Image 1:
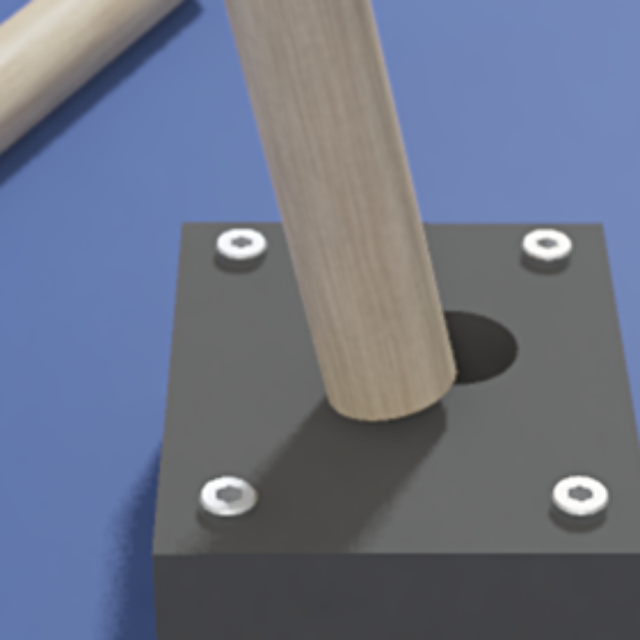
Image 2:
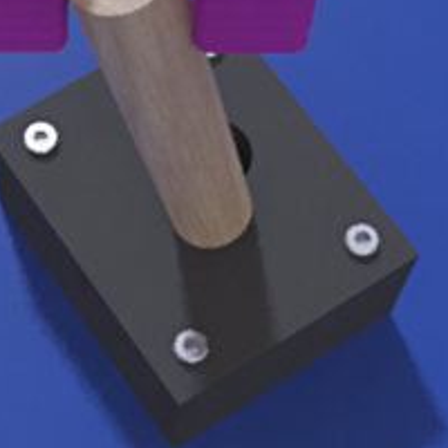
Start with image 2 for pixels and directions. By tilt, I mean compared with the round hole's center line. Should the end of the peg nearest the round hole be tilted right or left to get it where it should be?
left
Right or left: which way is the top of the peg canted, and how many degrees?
Left, 12 degrees
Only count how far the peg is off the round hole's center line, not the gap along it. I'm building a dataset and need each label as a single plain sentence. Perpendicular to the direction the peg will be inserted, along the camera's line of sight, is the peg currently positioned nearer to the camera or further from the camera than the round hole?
It is positioned nearer to the camera.
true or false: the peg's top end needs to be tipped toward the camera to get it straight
false
